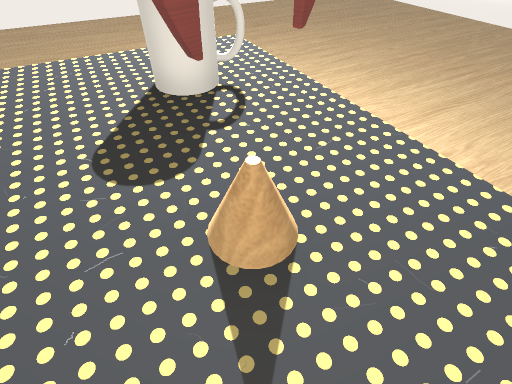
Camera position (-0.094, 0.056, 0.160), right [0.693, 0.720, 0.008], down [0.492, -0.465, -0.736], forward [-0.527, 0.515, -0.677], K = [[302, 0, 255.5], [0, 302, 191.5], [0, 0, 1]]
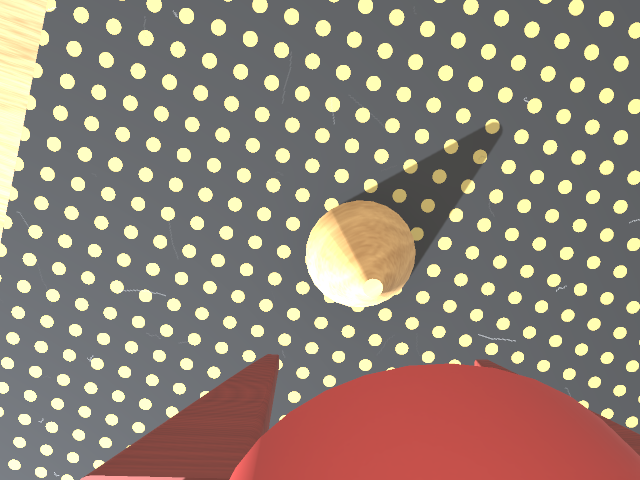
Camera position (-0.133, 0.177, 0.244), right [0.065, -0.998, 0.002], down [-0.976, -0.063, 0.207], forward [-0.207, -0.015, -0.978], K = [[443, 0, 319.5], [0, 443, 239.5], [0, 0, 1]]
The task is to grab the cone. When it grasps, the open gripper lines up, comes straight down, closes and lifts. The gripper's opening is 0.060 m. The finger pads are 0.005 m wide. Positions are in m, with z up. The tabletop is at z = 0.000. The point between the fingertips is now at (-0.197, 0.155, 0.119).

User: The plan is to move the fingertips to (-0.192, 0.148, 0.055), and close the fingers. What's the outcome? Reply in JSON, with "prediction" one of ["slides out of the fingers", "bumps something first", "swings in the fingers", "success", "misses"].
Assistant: {"prediction": "success"}

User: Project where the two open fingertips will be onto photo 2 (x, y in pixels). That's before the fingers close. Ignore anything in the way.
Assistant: (307, 283) and (441, 286)

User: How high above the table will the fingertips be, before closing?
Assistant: 0.055 m

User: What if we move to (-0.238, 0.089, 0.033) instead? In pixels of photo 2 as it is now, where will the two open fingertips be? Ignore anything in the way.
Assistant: (416, 362) and (532, 365)

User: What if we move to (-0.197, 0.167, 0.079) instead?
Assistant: (256, 311) and (408, 315)

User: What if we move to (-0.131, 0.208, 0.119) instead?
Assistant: (95, 125) and (315, 131)

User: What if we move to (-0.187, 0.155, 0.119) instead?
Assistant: (280, 330) and (478, 335)
